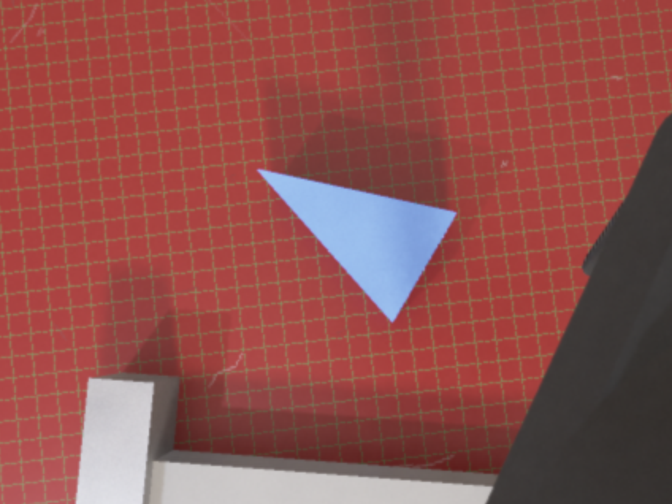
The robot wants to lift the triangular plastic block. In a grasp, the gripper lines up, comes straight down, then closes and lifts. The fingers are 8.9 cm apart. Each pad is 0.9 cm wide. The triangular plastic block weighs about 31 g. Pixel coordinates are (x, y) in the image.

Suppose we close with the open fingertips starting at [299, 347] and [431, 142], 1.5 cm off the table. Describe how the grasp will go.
It's held firmly, and lifts cleanly.
